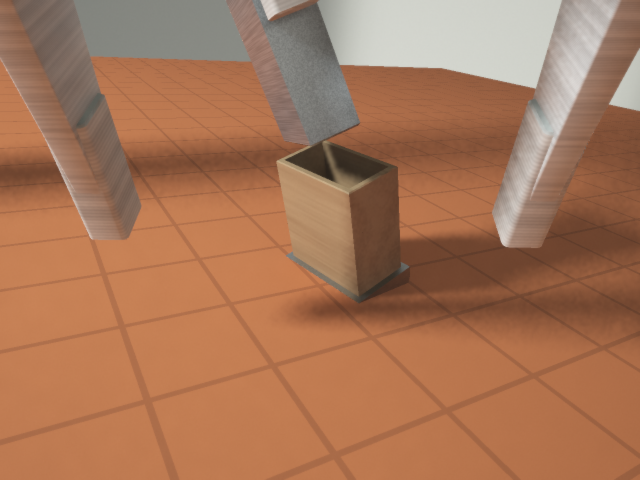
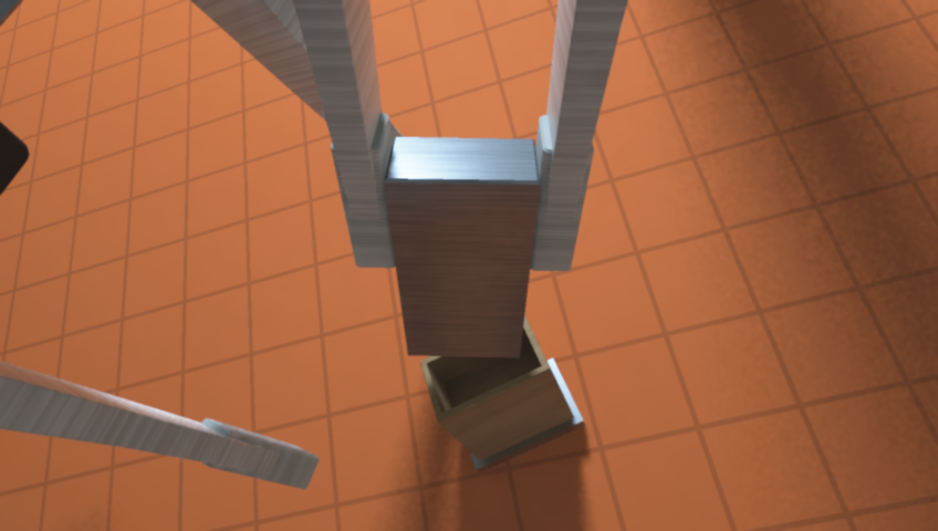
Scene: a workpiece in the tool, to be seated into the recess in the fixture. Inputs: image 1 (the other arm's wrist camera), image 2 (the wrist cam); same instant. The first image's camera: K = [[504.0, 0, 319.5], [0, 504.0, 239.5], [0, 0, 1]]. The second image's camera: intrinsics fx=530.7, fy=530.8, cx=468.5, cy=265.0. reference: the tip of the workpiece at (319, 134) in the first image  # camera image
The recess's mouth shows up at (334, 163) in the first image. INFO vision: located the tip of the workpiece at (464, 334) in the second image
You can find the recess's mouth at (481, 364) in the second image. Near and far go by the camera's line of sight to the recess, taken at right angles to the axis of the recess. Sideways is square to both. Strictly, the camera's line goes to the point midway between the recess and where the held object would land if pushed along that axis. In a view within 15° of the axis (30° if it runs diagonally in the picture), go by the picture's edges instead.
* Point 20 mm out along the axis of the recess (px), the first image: (328, 108)
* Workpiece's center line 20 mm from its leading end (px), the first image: (296, 75)
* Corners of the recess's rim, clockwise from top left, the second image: (426, 363), (519, 319), (541, 366), (441, 413)
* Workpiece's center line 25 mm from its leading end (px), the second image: (464, 278)
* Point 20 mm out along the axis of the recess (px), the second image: (461, 336)
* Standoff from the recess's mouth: 12.6 mm
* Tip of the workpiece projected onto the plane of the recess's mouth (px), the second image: (477, 352)
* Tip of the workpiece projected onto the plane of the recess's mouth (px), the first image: (324, 168)
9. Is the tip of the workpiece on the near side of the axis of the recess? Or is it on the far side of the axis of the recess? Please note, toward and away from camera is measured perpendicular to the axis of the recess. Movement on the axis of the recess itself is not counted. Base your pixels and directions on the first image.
Near side
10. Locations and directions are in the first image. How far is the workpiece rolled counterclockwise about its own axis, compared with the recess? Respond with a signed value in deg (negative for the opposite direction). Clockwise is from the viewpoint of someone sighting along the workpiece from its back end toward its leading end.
-19
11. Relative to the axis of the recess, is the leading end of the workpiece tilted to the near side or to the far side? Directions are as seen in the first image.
Near side
